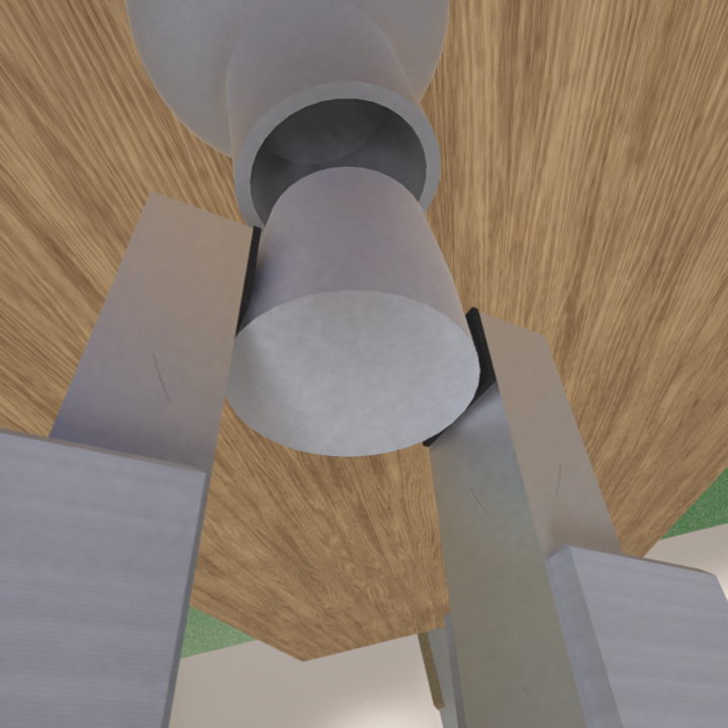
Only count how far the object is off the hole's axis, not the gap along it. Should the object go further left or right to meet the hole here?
right
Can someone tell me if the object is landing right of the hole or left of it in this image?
It's landing left of it.
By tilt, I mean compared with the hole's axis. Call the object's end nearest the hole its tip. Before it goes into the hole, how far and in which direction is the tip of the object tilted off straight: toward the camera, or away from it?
7° away from the camera
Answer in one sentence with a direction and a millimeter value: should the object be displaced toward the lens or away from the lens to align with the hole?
It should be displaced 2 mm toward the lens.
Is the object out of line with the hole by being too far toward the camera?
No
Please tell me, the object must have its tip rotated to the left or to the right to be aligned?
To the left.
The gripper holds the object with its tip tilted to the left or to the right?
The tip is tilted to the right.
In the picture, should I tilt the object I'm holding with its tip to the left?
Yes
